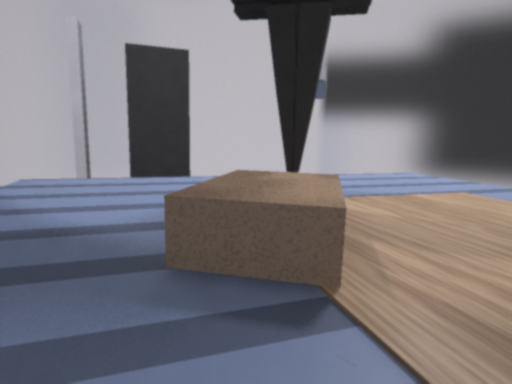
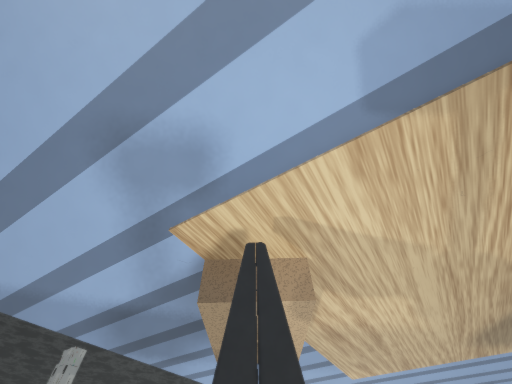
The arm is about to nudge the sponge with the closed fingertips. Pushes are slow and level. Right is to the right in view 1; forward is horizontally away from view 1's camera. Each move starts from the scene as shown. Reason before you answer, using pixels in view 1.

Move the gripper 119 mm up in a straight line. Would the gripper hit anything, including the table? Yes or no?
Path of the gripper's tip: [292, 173] to [300, 5]
Height above the table: 23 mm to 143 mm
Nothing is in the way.
Answer: No

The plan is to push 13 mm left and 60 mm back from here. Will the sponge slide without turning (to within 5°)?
Center of mass: [272, 209]
Path: [292, 173] to [281, 184]
The line of the push goes through the center of mass.
That leaves almost no lever to turn it.
Answer: Yes

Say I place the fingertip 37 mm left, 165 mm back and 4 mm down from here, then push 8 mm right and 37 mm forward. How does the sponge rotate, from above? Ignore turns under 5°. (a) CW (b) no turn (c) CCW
Center of mass: [272, 209]
Path: [224, 254] to [255, 220]
The line of the push goes through the center of mass.
That leaves almost no lever to turn it.
Answer: b

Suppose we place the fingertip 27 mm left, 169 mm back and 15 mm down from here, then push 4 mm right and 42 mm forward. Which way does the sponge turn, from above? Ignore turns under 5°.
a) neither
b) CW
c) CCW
Center of mass: [272, 209]
Path: [258, 298] to [268, 245]
Looking along the push, its line passes 1 mm right of the center of mass.
That leaves almost no lever to turn it.
Answer: a

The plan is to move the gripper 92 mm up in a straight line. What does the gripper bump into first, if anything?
Path of the gripper's tip: [292, 173] to [298, 46]
Height above the table: 23 mm to 116 mm
Nothing is in the way.
Answer: Nothing
